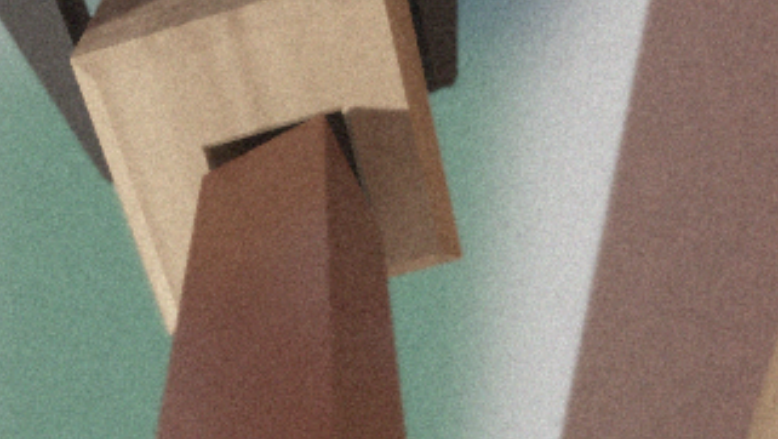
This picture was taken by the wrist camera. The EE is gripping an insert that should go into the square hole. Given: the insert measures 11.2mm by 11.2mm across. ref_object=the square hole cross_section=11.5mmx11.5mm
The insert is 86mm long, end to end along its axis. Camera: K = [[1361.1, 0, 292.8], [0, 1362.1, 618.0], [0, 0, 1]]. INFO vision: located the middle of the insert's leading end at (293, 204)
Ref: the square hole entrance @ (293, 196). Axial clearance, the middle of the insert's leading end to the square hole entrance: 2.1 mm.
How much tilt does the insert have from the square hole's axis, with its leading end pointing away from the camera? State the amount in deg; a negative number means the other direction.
0

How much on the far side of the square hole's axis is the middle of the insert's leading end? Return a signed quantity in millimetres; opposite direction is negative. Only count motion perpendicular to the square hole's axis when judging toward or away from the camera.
-0.1

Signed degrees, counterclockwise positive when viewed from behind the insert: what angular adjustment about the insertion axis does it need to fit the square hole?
-12

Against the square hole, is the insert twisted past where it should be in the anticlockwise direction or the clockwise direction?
anticlockwise
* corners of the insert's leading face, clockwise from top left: (202, 176), (323, 112), (382, 232), (265, 289)
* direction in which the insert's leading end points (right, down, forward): [0.01, -0.60, 0.80]
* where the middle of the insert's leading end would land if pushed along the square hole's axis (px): (293, 195)
